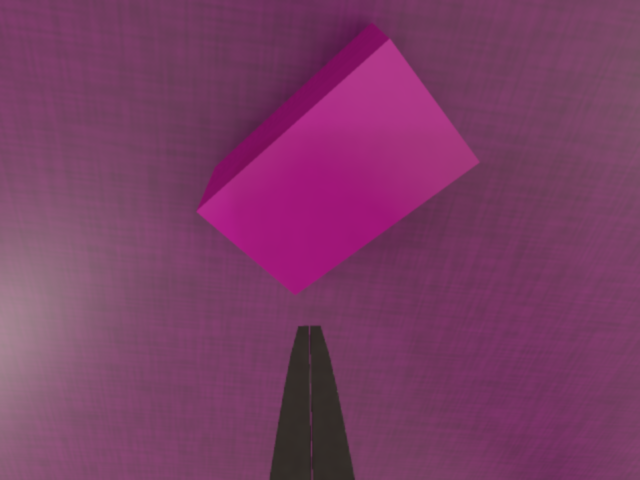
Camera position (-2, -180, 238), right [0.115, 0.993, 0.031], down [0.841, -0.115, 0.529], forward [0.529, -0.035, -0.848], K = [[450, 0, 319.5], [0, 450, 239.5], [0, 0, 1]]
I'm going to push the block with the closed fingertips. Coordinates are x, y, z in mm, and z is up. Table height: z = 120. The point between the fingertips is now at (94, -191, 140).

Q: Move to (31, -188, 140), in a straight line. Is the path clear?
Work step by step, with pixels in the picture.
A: Path of the gripper's tip: (309, 340) to (288, 138)
Height above the table: 20 mm to 20 mm
After 15 mm, a finger hits the block at (295, 285).
Answer: No.

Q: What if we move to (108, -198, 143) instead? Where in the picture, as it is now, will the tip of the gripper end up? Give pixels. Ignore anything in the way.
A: (292, 383)

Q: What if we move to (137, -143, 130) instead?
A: (455, 392)

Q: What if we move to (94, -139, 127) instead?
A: (471, 293)
